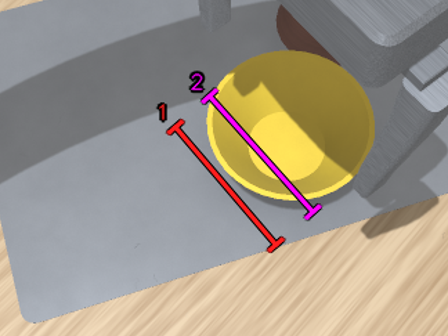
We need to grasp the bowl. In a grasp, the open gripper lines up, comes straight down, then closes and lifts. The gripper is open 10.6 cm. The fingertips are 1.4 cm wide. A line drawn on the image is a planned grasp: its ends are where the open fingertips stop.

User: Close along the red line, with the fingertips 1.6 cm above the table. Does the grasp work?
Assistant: No
